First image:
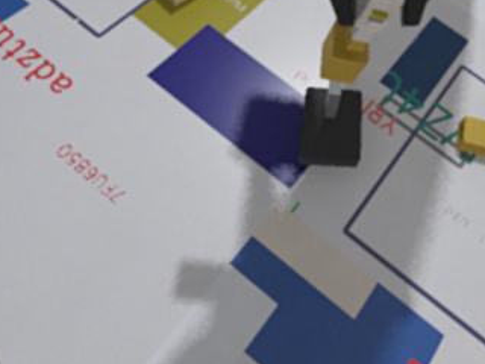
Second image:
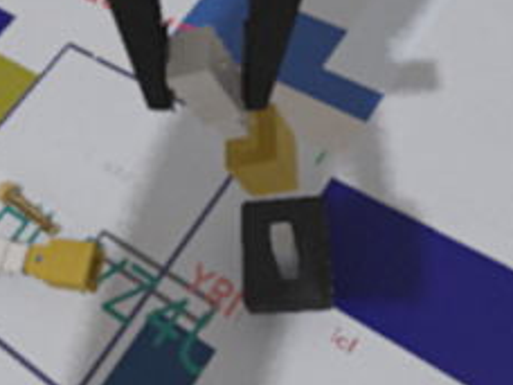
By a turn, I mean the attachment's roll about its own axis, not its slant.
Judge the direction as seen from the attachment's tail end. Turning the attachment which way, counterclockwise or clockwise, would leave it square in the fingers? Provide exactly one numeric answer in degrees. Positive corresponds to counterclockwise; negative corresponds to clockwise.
0.1
